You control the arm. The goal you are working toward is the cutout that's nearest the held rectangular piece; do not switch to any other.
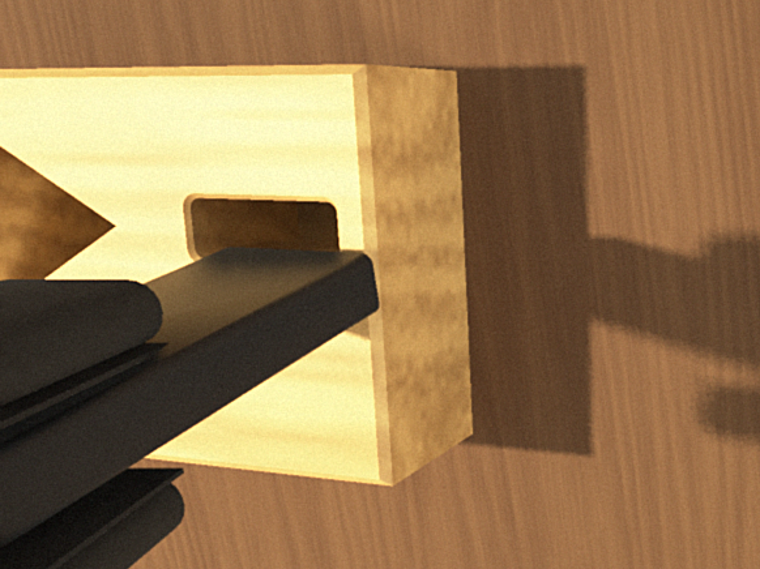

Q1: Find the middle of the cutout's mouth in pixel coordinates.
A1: (260, 231)
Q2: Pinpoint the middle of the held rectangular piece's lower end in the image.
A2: (303, 277)
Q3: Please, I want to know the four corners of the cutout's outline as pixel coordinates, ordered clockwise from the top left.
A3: (185, 198), (333, 202), (338, 266), (192, 259)
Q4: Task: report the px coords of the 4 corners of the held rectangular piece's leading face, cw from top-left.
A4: (230, 250), (370, 257), (378, 306), (240, 297)
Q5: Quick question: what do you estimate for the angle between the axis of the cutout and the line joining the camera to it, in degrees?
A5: 39
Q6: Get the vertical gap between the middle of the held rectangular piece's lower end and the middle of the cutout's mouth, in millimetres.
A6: 2.1
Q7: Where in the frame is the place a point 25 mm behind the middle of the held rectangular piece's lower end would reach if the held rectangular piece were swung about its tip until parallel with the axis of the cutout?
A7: (200, 304)
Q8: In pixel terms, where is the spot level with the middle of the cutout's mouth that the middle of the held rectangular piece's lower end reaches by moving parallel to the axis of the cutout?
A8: (310, 275)
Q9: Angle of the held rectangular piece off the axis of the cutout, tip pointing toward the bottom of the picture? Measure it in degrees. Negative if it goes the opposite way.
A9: -9
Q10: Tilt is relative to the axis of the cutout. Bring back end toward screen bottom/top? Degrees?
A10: Toward screen top, 9°
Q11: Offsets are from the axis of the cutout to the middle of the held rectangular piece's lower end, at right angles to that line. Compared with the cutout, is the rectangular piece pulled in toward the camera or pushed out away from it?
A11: Pulled in
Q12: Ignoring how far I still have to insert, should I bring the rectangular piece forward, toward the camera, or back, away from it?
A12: I should bring it back.
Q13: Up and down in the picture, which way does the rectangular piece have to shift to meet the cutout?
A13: Up
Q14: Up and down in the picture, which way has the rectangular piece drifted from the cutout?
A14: Down
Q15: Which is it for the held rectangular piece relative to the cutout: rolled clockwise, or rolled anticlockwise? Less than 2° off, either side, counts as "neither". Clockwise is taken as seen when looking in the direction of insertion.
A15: neither
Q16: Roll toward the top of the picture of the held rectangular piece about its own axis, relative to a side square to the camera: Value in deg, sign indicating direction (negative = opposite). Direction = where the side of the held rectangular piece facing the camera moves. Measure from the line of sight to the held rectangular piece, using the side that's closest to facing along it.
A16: -25
